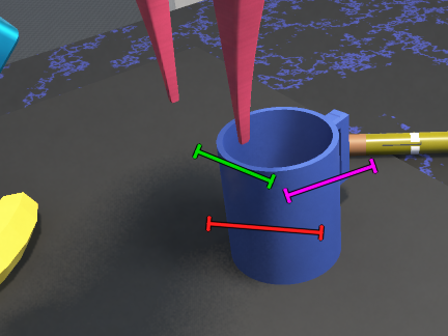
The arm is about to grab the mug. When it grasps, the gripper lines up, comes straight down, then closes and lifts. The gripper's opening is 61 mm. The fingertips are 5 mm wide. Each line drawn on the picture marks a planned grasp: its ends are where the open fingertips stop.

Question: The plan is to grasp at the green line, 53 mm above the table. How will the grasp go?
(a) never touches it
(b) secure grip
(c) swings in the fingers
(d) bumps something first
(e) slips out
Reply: b
